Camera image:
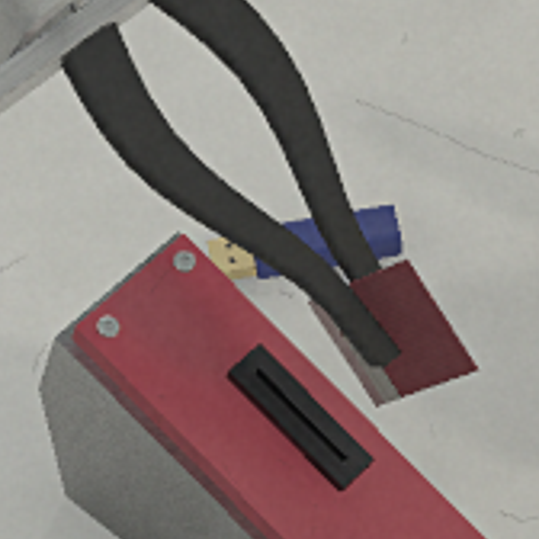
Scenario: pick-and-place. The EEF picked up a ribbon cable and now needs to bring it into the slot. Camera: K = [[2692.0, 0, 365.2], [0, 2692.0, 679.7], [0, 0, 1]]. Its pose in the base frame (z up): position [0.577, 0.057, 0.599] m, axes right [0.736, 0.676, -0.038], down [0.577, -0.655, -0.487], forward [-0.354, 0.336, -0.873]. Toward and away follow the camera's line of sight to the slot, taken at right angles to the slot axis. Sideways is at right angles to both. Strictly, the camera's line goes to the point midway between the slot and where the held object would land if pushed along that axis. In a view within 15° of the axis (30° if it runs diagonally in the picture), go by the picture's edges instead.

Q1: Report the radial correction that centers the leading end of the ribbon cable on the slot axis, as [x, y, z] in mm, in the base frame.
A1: [1.2, -8.5, -0.5]
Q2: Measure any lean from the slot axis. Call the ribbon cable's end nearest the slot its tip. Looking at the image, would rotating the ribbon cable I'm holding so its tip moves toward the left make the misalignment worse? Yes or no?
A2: Yes
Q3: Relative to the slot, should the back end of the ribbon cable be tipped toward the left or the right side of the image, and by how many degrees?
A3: Toward the left side, 22 degrees
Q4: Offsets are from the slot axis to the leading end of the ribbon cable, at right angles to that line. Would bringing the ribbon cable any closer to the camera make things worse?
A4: No
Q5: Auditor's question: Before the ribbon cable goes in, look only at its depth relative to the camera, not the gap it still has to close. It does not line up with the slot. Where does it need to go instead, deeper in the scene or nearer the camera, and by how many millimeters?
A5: Nearer the camera, 8.5 mm
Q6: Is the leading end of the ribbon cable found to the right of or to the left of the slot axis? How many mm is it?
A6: right, 1.1 mm
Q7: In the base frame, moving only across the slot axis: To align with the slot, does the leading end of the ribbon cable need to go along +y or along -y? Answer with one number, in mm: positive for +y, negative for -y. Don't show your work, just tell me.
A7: -8.5
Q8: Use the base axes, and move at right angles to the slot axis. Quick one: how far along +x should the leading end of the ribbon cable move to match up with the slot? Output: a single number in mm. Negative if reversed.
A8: 1.2
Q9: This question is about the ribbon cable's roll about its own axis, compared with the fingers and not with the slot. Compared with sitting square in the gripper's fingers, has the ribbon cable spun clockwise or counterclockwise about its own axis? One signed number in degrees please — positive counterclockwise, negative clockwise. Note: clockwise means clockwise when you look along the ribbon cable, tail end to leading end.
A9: -1
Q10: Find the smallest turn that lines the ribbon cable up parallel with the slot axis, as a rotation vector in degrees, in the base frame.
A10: [11, -20, -4]
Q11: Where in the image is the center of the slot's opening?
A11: (301, 414)
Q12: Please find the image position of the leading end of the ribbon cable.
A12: (343, 353)
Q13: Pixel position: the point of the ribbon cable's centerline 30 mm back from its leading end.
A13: (419, 324)
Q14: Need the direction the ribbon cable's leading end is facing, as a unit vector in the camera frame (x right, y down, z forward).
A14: [-0.57, 0.12, 0.81]
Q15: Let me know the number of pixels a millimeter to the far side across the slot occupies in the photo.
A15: 3.9
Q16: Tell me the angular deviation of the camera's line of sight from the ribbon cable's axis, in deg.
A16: 37°
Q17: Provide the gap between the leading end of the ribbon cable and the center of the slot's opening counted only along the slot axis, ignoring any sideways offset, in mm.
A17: 22.9 mm
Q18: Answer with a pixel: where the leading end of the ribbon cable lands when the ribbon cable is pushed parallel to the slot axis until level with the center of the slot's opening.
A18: (322, 388)
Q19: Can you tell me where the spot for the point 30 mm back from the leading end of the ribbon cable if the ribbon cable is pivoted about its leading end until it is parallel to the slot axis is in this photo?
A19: (372, 303)
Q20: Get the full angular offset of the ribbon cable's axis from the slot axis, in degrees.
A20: 23°
